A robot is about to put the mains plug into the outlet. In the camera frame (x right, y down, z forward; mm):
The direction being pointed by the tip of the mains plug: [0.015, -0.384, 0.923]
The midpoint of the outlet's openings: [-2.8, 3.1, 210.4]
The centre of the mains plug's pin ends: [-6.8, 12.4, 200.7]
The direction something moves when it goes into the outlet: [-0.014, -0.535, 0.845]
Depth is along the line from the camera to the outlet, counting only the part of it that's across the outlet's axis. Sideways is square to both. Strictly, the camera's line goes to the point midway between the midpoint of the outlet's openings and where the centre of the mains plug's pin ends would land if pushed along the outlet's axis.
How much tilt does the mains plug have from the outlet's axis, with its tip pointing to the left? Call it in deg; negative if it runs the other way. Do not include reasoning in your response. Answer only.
-1.8
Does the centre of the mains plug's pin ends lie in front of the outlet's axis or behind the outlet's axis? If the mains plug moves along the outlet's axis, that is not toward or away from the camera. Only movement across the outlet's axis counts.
behind
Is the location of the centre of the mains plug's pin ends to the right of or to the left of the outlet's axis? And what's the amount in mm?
4.1 mm left
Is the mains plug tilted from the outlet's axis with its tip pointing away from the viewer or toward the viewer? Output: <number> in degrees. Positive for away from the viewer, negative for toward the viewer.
9.7
